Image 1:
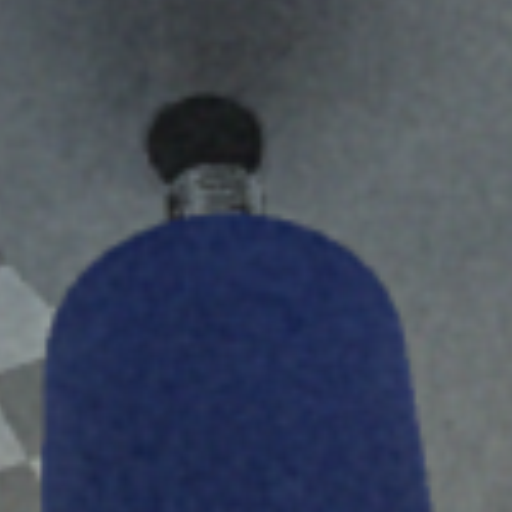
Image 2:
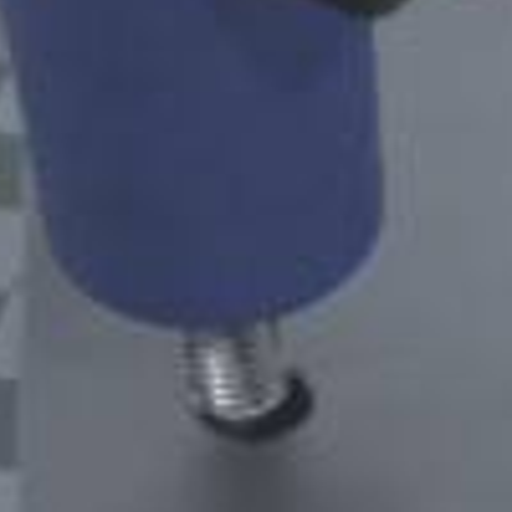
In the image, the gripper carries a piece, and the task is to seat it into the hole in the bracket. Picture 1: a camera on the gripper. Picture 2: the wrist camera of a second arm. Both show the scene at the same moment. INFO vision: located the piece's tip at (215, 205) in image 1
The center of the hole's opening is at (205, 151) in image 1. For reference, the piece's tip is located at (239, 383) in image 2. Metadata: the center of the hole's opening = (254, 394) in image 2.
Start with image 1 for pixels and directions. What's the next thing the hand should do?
Swing the piece's rear end 2° to the left, pivoting on its tip. Move the piece 0.8 mm to the left and 2.3 mm nearer to the camera. Then slide it straight in.
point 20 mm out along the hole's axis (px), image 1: (203, 296)
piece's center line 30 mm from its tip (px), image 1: (231, 451)
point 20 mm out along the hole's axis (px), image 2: (227, 220)
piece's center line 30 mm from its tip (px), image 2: (202, 108)
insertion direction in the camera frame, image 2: [-0.03, 0.63, 0.78]
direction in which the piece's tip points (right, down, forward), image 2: [-0.06, 0.61, 0.79]
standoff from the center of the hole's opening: 4.1 mm
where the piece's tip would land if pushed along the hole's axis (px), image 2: (245, 416)
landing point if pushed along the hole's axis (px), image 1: (215, 177)
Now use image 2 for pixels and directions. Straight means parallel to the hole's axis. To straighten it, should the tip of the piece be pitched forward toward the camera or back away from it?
The tip should be pitched forward toward the camera.
